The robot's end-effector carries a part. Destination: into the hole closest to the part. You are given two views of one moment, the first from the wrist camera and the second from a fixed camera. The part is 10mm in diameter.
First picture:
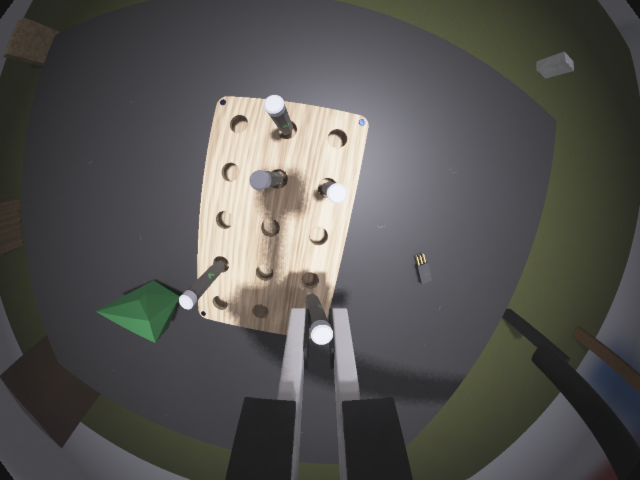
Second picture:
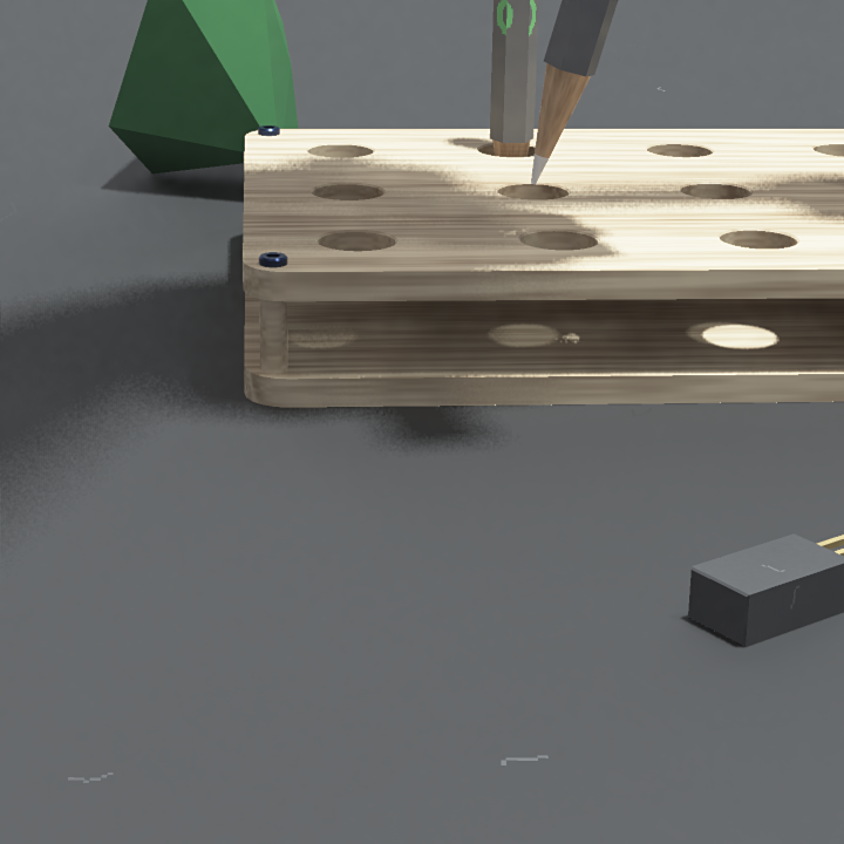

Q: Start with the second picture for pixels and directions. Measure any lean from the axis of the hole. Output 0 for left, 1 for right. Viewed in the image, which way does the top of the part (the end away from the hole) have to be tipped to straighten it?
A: 0

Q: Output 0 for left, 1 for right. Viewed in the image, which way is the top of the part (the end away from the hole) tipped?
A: 1

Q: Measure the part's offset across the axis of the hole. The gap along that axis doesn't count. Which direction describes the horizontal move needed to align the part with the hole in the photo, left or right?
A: Right

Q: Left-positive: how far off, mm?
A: 5 mm
